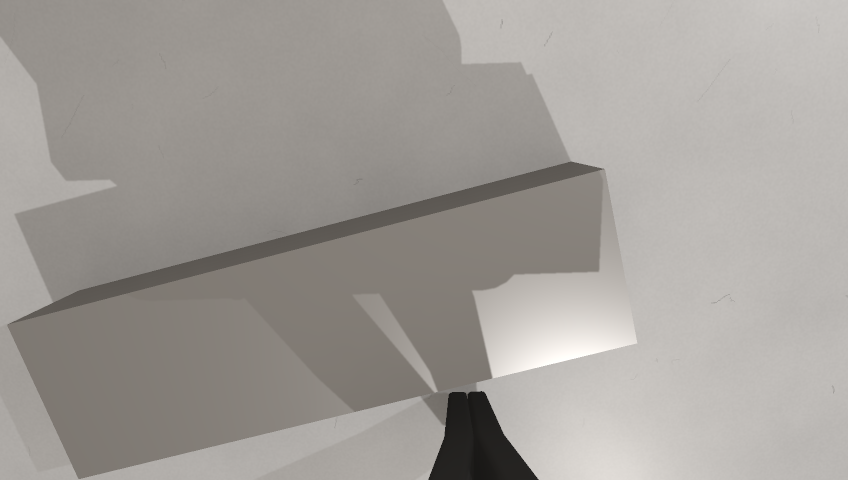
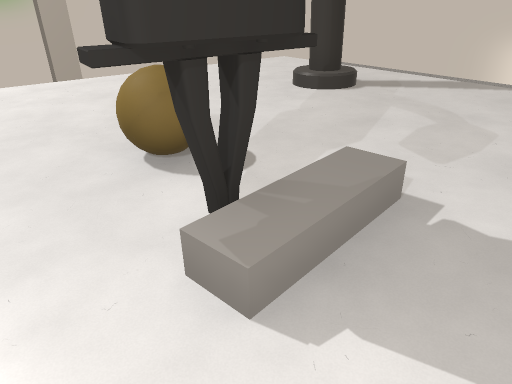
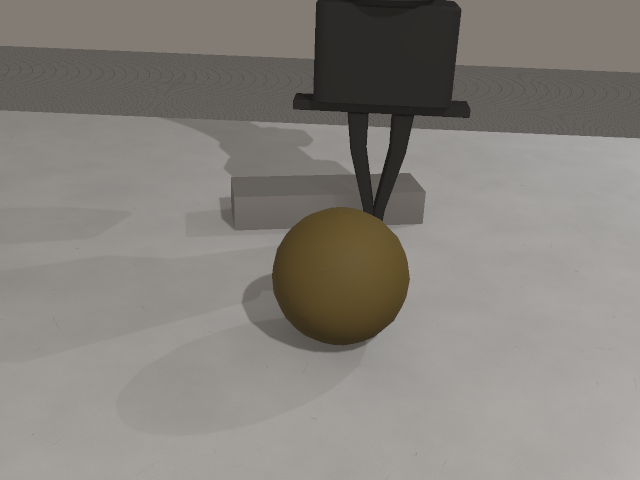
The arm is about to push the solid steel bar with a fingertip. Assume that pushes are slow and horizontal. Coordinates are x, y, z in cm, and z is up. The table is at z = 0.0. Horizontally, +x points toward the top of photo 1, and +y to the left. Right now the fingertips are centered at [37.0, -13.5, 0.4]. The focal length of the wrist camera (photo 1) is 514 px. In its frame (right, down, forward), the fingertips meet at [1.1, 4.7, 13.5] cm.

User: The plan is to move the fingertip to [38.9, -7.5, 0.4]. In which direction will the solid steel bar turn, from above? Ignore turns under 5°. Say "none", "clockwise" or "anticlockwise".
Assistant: clockwise

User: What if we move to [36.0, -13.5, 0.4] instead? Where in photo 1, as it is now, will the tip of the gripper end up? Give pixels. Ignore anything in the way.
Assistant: [466, 455]

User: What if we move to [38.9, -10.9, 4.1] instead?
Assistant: [346, 440]

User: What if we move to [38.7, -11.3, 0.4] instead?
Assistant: [383, 362]

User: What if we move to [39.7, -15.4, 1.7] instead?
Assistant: [556, 343]

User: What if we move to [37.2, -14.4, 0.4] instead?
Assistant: [503, 415]

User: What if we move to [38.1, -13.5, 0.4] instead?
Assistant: [468, 383]
